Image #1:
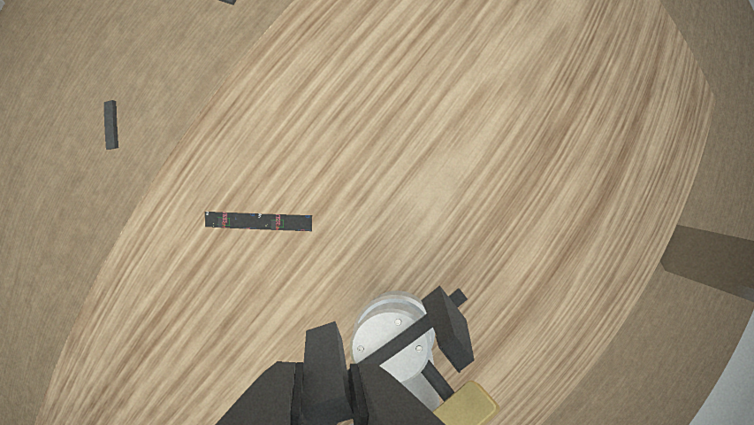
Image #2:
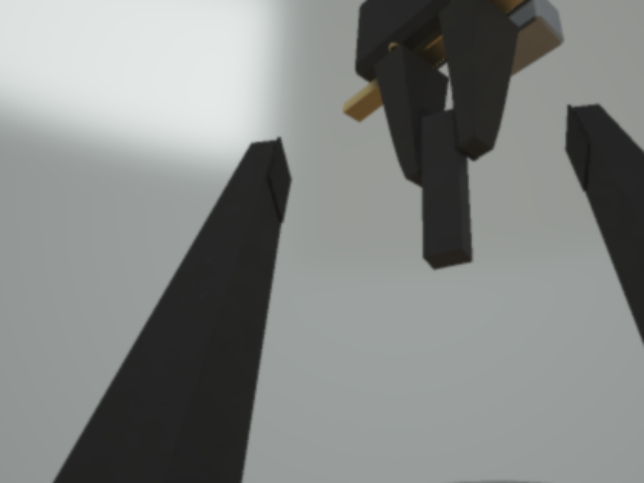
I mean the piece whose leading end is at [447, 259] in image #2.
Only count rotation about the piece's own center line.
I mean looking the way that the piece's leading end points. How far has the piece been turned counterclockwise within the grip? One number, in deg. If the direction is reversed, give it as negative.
22

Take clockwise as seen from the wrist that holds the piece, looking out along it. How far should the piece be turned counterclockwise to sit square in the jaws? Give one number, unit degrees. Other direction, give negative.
-22

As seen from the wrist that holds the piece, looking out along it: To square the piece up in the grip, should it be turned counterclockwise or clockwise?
clockwise

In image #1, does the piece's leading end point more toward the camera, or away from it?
away

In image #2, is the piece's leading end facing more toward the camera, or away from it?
toward

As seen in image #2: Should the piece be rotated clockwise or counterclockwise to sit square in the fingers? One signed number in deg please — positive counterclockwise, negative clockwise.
22
